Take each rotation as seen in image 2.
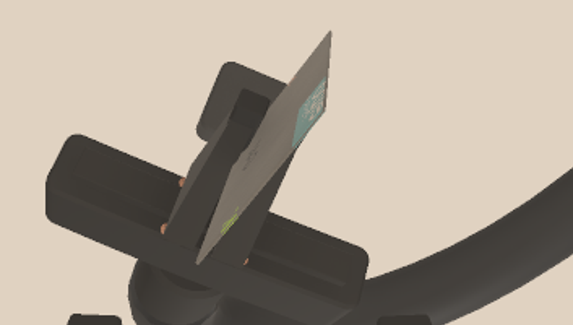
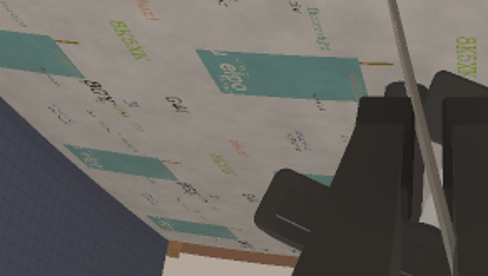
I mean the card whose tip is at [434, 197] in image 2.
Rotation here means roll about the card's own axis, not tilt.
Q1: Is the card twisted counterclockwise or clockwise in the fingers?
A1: Counterclockwise
